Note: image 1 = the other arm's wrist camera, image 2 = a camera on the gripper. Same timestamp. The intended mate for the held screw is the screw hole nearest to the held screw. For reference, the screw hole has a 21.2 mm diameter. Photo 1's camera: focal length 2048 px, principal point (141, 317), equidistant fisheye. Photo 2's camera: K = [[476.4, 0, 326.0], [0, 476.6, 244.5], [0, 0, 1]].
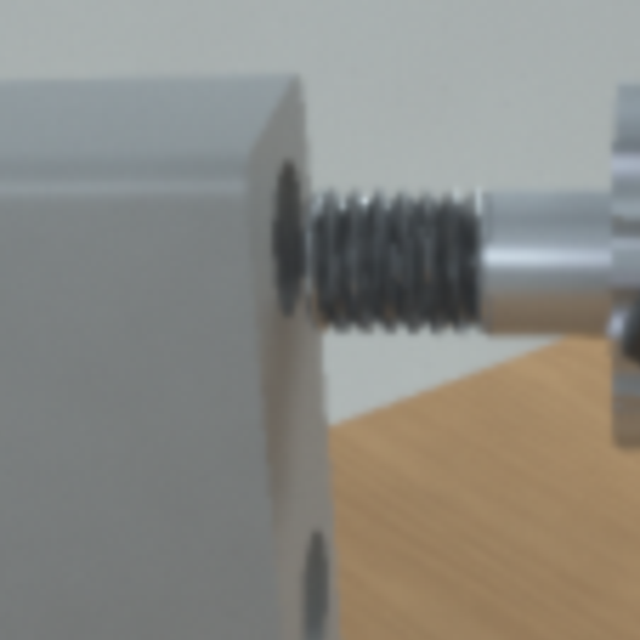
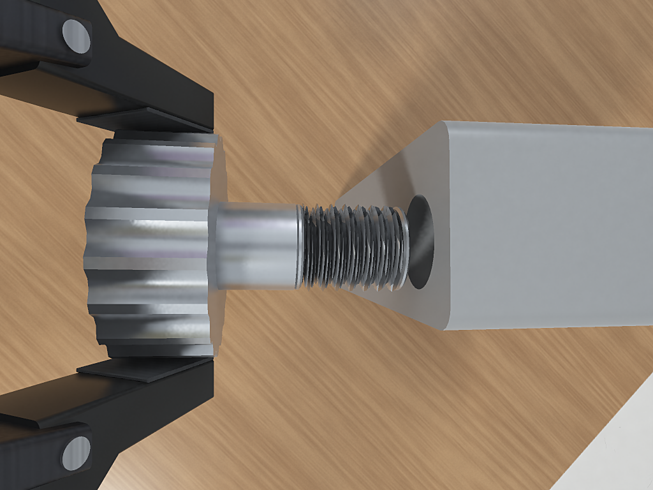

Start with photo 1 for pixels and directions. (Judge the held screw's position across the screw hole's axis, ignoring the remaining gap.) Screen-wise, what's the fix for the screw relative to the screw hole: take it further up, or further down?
Take it further up on the screen.
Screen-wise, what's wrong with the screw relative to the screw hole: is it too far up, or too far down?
It's too far down on the screen.
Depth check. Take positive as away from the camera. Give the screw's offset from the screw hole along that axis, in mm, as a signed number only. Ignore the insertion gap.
+3
